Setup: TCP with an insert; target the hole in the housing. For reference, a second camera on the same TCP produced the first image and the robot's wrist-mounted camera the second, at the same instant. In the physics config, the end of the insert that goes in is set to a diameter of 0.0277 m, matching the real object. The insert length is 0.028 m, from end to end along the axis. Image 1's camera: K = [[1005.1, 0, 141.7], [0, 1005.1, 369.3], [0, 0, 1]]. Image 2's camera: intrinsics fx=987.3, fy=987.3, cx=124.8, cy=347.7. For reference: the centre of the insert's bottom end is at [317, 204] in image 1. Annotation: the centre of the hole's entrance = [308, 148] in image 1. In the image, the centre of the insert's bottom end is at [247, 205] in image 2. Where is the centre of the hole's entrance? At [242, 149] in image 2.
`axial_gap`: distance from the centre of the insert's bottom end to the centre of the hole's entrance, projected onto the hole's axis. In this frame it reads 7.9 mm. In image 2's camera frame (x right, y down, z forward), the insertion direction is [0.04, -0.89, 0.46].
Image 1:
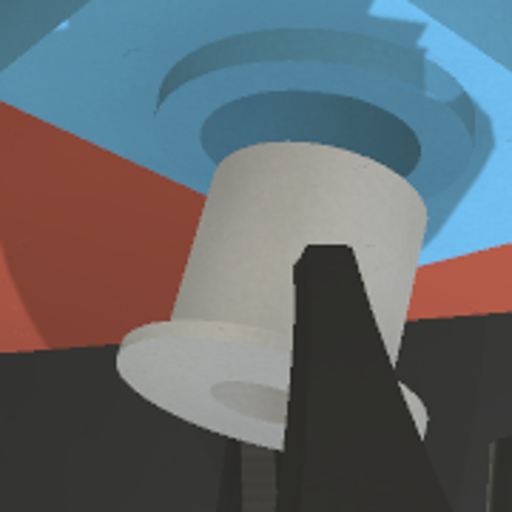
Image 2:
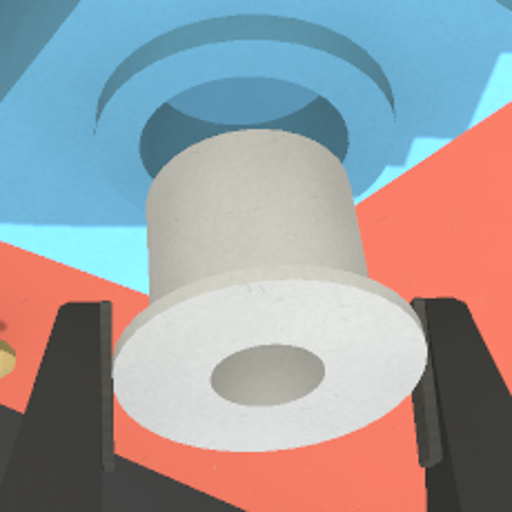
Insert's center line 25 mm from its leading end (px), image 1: [271, 382]
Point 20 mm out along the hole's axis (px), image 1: [289, 291]
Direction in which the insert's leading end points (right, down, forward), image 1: [0.28, -0.91, 0.30]
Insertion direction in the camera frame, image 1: [0.16, -0.96, 0.25]
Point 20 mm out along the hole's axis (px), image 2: [244, 272]
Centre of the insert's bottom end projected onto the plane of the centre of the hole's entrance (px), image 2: [246, 159]
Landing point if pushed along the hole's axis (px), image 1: [324, 148]
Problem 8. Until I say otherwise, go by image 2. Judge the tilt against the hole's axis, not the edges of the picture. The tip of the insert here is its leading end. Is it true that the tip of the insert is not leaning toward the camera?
Yes
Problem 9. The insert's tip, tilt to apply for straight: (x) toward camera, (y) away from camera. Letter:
x
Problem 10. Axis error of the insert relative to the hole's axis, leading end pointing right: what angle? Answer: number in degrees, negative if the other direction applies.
-4
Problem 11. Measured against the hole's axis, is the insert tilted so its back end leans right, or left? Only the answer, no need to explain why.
Right
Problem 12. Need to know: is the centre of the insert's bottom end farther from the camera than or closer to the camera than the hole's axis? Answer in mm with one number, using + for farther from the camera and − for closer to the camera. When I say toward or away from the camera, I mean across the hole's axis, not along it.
+2.1
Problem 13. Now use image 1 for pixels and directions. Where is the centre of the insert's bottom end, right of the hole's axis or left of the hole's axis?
Right
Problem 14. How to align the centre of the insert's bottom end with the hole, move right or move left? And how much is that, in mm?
Left, 2.1 mm
